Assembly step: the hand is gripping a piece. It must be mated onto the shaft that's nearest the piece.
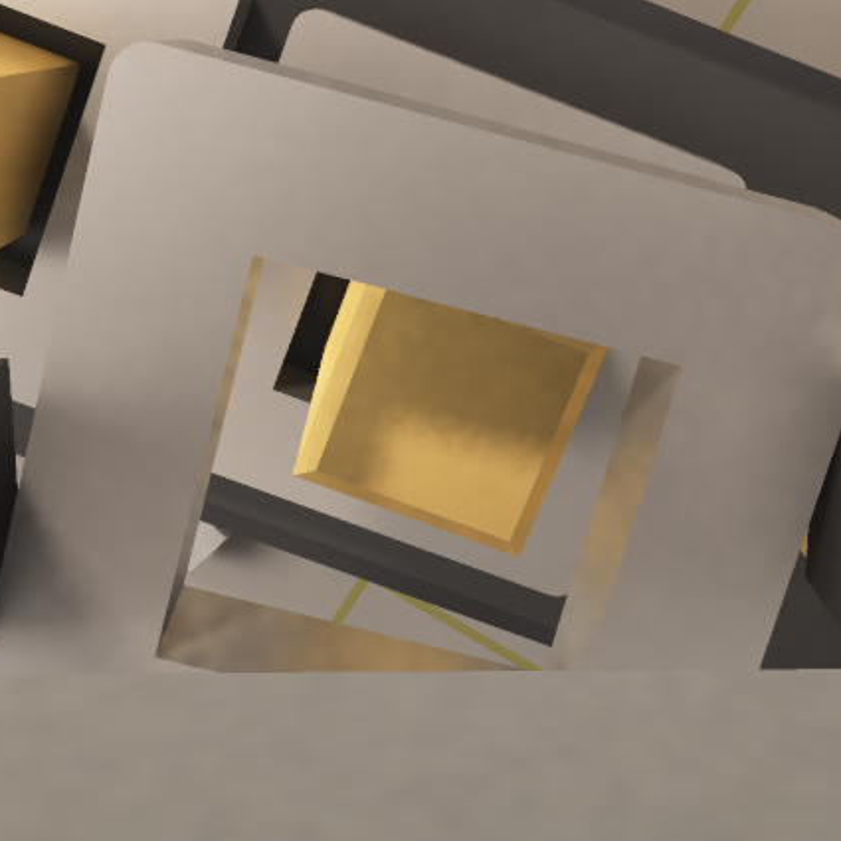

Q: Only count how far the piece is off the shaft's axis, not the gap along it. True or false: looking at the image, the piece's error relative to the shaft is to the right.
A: False
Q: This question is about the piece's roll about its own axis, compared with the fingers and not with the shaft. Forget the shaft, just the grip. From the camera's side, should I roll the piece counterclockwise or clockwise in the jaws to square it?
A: counterclockwise
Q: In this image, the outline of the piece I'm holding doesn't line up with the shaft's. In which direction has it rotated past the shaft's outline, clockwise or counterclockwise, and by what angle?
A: Counterclockwise, 6°.
